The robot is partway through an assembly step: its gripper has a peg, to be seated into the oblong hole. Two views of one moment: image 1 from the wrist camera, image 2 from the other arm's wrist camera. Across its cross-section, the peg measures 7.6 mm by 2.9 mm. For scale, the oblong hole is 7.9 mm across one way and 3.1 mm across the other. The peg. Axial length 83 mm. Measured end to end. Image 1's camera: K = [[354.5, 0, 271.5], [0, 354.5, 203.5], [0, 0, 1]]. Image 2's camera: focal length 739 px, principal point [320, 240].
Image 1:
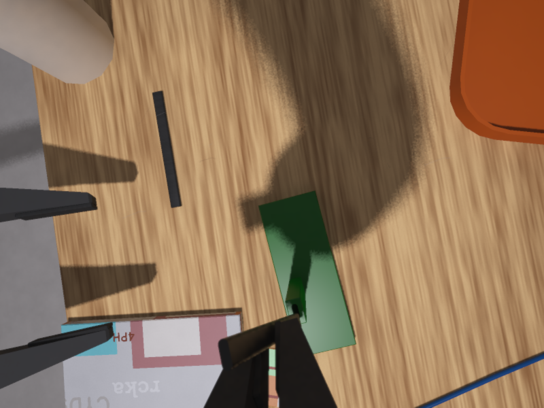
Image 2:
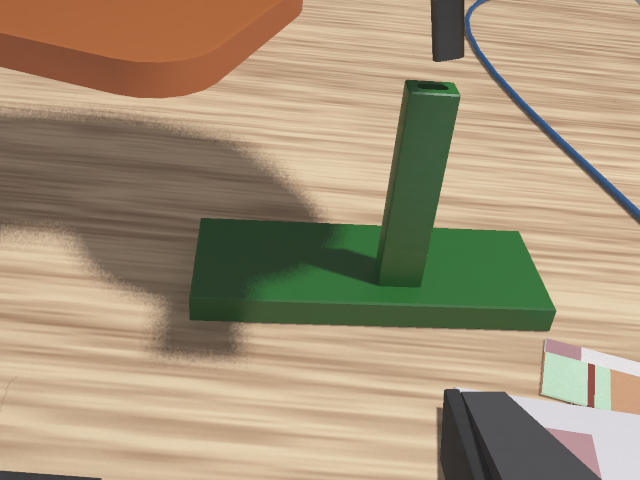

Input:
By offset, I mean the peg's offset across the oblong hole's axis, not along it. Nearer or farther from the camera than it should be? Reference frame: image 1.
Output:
farther

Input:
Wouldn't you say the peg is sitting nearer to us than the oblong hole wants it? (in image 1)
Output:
No

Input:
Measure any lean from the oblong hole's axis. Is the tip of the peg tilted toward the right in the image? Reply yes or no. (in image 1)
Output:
yes

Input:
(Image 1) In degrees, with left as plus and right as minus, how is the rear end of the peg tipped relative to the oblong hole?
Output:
+12.2°

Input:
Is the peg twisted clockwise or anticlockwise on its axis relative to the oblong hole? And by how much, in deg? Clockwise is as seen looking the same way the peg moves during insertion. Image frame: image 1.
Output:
anticlockwise, 2.1 degrees

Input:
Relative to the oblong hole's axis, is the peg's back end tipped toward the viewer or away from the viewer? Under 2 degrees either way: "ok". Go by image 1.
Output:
toward

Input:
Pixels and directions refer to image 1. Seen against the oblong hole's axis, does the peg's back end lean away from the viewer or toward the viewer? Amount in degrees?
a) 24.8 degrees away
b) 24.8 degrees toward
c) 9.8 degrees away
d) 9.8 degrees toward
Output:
d
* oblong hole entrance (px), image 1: [295, 311]
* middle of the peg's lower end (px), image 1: [297, 321]
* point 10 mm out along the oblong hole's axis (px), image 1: [295, 317]
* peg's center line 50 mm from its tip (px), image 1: [265, 336]
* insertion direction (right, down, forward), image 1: [0.08, 0.03, 1.00]
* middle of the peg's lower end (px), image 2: [448, 57]
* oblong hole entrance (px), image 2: [432, 86]
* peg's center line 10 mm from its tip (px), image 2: [447, 18]
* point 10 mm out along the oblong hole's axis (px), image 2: [440, 47]
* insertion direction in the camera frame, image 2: [-0.08, 0.81, 0.58]
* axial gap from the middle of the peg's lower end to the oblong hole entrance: 7.7 mm
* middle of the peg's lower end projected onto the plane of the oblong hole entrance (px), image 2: [442, 87]
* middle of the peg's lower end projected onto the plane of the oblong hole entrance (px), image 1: [297, 316]

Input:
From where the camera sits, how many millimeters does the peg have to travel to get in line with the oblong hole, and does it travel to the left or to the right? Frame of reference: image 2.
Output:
2.3 mm, to the left

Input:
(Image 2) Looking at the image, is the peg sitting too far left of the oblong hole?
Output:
No
